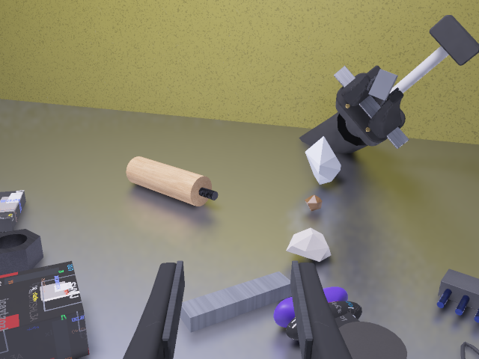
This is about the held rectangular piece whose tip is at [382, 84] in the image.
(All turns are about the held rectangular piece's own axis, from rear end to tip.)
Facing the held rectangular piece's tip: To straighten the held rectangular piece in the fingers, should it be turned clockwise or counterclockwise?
Clockwise
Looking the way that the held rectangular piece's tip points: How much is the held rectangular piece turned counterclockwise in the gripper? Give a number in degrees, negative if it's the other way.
-25
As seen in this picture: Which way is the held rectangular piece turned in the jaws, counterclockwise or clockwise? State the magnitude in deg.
Counterclockwise, 25 degrees
